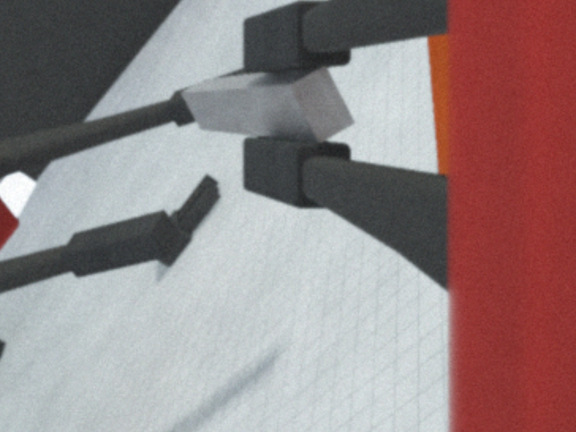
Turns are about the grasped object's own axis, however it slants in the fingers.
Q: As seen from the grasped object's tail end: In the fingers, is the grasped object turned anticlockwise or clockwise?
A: Anticlockwise

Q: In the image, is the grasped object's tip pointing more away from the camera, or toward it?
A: Away

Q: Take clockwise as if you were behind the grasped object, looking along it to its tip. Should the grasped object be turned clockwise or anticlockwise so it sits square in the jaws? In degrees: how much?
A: 28.5 degrees clockwise
